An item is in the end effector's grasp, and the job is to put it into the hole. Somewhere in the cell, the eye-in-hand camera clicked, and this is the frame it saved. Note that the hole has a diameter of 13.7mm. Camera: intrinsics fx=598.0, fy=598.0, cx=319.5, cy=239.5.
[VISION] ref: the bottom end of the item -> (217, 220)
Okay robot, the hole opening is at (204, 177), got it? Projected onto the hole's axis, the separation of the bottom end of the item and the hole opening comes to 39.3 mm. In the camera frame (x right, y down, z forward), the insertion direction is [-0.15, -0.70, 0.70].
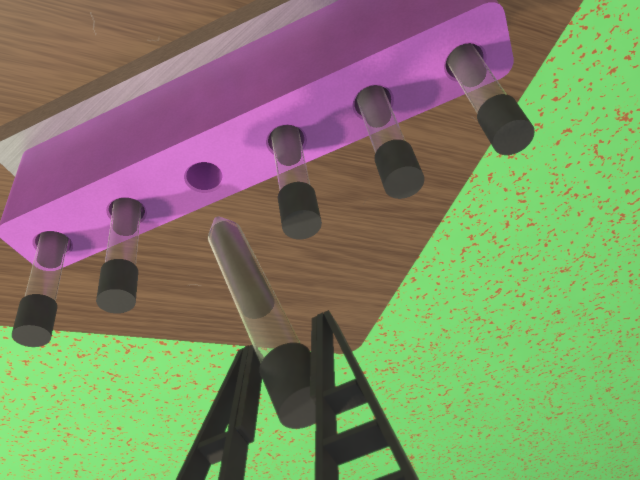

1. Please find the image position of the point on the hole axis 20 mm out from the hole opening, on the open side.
(205, 212)

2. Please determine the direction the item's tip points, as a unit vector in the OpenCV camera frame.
[-0.37, -0.52, 0.77]

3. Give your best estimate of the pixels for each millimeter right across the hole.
2.7

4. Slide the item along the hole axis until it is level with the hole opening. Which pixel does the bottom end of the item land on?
(214, 147)

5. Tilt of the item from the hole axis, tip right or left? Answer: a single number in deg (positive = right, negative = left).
-12.0

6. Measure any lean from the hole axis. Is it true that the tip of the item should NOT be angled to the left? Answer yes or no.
yes

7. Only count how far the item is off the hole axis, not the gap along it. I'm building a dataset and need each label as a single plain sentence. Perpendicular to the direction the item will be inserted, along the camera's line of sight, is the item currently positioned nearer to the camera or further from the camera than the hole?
It is positioned nearer to the camera.

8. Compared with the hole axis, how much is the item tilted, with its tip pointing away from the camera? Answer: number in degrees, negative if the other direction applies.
11.9

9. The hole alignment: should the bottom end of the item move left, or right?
left

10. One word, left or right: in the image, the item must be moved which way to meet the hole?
left
